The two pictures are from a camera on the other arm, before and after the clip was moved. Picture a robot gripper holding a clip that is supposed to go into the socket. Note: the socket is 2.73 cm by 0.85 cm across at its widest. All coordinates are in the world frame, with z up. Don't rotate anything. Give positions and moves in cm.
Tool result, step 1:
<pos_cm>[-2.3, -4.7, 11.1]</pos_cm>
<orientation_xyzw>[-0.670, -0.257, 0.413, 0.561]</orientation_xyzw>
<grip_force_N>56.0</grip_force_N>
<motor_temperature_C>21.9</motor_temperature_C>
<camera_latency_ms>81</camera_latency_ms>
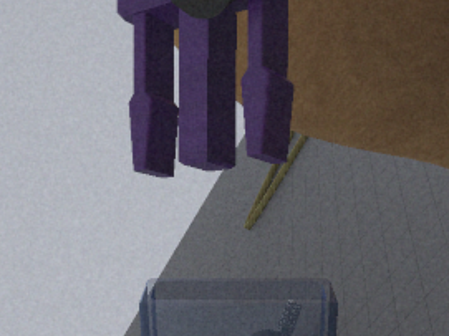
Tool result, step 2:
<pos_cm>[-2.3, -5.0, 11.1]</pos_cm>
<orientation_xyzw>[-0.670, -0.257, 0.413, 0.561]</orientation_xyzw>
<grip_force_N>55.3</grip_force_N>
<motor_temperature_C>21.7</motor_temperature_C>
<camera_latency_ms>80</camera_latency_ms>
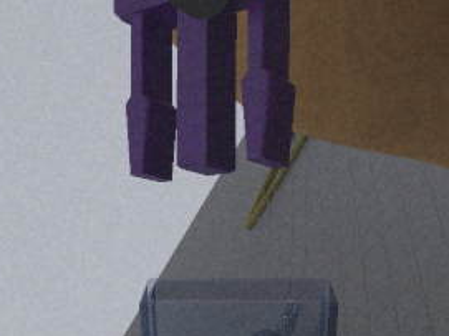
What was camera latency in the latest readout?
80 ms
